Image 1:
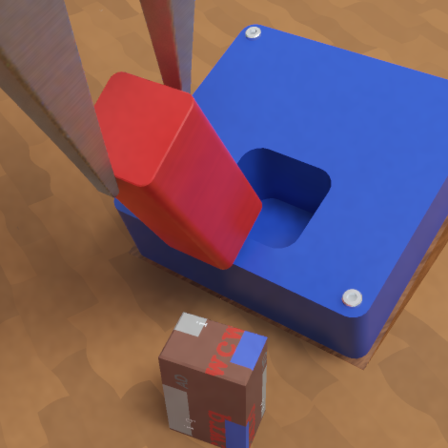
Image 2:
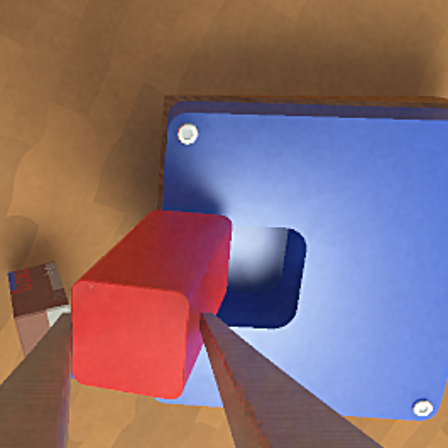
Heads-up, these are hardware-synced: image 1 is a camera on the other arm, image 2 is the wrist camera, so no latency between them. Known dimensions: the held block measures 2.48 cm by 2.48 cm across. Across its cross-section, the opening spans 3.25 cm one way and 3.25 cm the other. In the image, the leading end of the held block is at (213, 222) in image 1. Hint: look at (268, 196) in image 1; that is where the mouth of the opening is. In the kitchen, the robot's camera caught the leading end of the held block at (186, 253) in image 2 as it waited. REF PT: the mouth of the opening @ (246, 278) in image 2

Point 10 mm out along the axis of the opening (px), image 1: (264, 177)
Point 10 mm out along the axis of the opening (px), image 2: (250, 290)
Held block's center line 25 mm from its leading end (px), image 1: (185, 191)
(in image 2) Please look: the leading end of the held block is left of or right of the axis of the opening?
Left
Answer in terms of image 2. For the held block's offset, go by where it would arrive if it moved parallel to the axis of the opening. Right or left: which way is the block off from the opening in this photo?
It's off to the left.
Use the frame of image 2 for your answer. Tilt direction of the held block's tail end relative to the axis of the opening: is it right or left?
Left
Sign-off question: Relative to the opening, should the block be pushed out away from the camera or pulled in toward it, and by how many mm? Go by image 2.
Out away from the camera, 13 mm
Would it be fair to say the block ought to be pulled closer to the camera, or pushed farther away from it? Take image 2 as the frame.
pushed
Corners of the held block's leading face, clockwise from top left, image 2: (147, 208), (233, 215), (225, 298), (143, 288)
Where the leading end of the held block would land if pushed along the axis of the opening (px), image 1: (216, 230)
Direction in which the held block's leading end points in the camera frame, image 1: [0.35, 0.29, 0.89]
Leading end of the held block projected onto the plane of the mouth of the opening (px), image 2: (186, 248)
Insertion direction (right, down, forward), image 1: [0.22, 0.48, 0.85]
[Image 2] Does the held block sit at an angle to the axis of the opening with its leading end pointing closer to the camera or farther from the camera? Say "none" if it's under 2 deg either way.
Farther
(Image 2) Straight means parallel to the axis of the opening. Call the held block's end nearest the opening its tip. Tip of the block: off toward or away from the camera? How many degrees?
Away, 4.5°
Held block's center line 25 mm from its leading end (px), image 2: (167, 281)
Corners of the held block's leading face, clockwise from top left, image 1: (199, 175), (265, 201), (228, 273), (162, 243)
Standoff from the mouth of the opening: 5 mm
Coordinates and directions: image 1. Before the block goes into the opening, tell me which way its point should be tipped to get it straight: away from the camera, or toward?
Toward
